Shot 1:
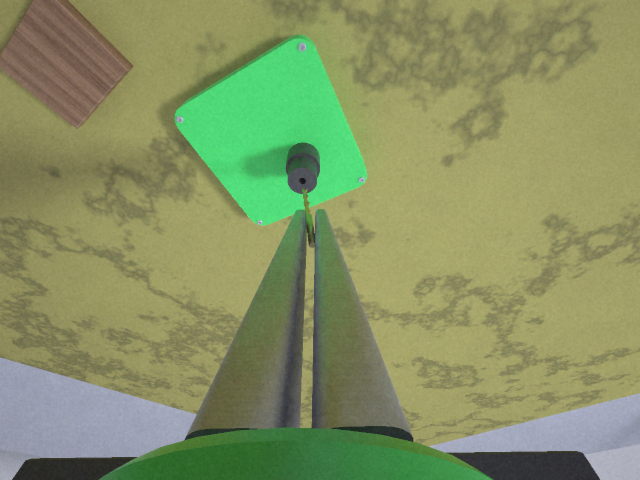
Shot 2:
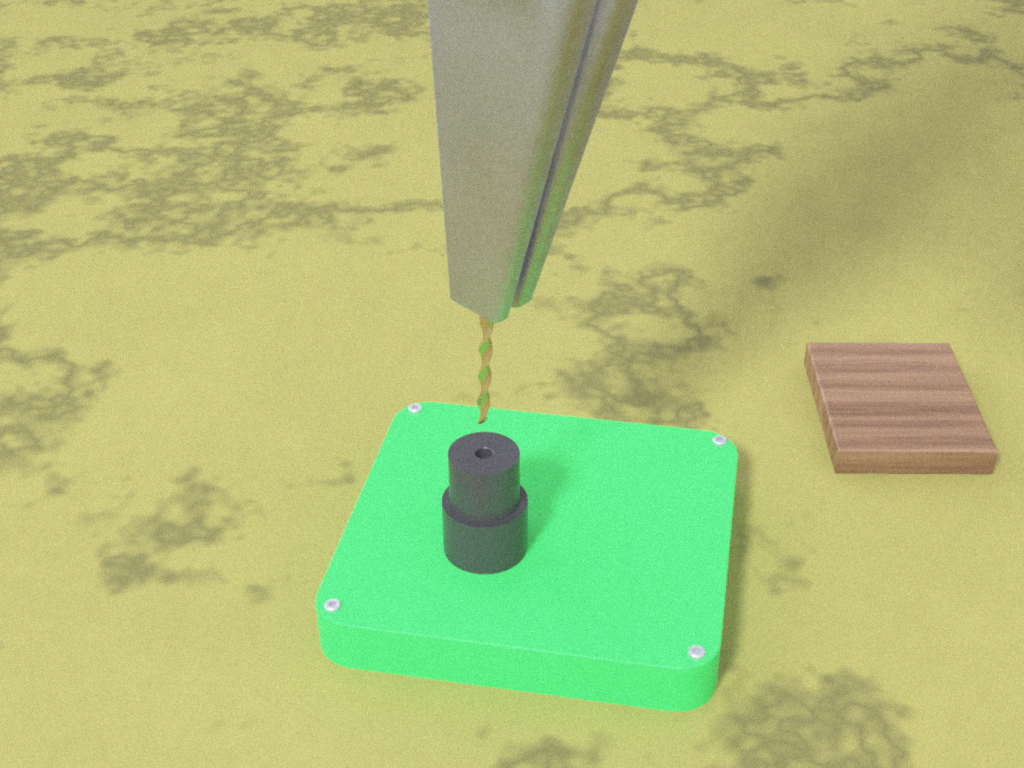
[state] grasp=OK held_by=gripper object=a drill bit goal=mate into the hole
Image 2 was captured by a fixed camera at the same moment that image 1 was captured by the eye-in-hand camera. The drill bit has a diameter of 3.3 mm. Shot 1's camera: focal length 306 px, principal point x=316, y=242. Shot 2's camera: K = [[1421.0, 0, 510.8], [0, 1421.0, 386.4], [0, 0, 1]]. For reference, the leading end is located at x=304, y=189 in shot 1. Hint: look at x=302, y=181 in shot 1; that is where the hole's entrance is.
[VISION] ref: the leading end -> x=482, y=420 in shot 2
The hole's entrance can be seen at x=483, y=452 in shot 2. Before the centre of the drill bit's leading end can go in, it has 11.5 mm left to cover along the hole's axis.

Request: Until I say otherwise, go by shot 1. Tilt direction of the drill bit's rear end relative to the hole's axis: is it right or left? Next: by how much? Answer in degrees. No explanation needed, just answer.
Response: 4.4° right

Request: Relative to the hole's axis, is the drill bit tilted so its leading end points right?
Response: no

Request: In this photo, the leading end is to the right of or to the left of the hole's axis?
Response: right

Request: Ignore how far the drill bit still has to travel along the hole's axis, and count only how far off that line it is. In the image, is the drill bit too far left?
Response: No

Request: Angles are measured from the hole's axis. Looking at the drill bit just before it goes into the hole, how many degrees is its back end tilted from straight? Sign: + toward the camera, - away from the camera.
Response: +7.4°

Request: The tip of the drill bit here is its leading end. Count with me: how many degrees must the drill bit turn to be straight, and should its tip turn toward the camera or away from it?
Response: 7.4 degrees, toward the camera.

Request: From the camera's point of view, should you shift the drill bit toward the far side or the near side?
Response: The far side

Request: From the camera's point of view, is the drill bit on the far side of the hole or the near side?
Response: The near side
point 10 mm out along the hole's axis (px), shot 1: x=301, y=190
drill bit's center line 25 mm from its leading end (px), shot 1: x=307, y=210
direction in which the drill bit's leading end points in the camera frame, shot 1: [-0.09, -0.56, 0.82]
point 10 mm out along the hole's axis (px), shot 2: x=483, y=420
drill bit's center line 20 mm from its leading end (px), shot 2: x=485, y=358
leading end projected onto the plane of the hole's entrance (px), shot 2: x=483, y=458
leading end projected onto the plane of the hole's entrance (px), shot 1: x=305, y=179
